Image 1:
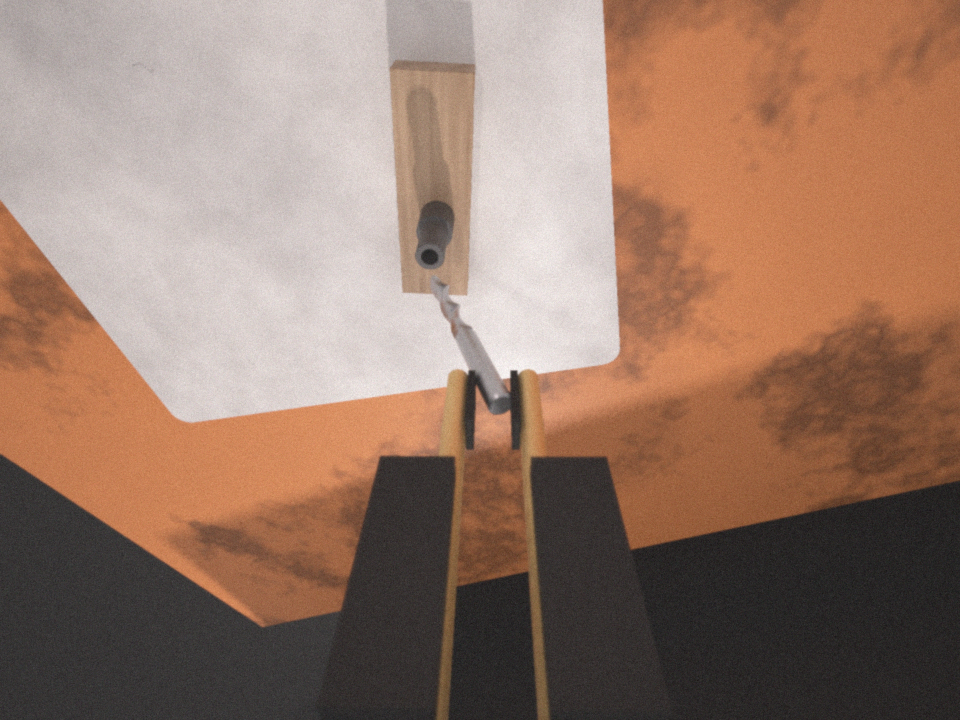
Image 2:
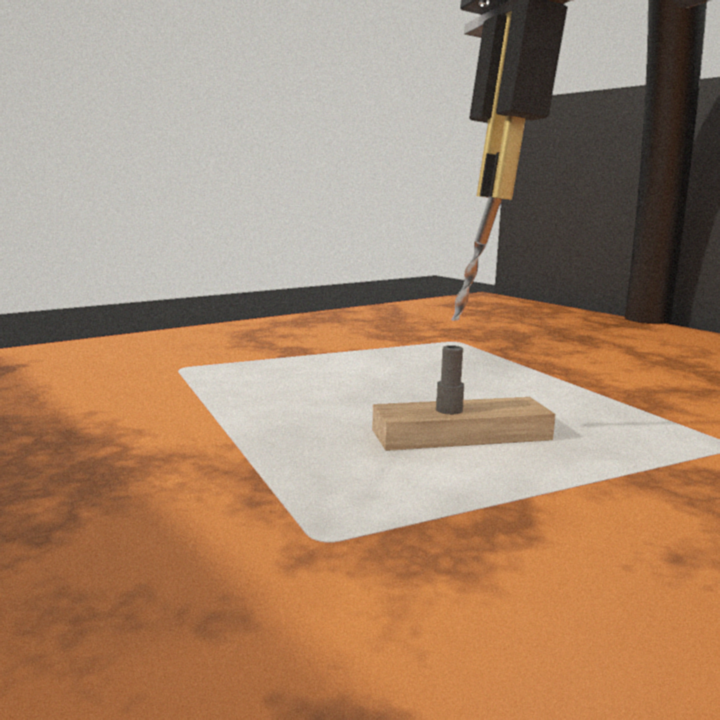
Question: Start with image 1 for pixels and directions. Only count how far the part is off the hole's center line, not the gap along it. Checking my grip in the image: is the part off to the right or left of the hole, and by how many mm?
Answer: Right, 4.5 mm
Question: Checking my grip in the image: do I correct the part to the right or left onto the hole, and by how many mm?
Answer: Left, 4.5 mm
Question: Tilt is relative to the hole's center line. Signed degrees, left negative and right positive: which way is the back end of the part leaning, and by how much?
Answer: +14.2°
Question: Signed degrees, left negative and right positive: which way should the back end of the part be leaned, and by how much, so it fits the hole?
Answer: -14.2°
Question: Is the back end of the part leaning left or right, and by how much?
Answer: Right, 14.2°
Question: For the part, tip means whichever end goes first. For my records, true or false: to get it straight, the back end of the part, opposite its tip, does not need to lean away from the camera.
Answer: False
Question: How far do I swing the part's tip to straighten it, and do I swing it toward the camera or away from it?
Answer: 11.4°, toward the camera
